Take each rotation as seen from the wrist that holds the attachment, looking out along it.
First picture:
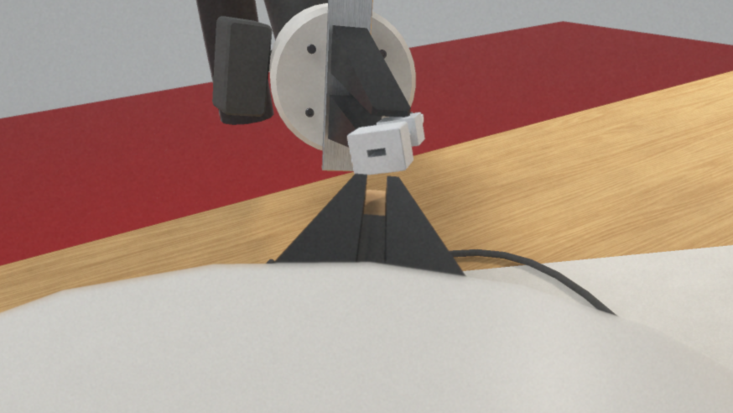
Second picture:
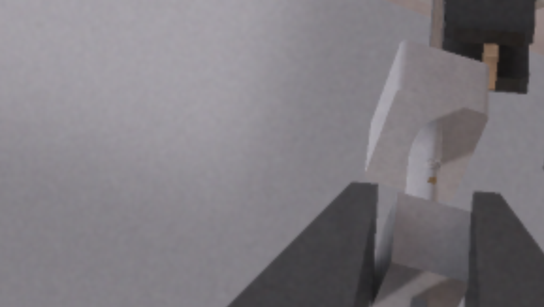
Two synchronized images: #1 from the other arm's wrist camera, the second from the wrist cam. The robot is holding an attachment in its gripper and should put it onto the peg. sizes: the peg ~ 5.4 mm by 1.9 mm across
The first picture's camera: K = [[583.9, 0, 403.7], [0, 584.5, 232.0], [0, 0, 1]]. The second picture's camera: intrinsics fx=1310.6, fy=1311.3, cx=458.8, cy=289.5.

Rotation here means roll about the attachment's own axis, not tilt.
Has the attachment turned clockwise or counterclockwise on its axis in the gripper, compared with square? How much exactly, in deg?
15 degrees clockwise
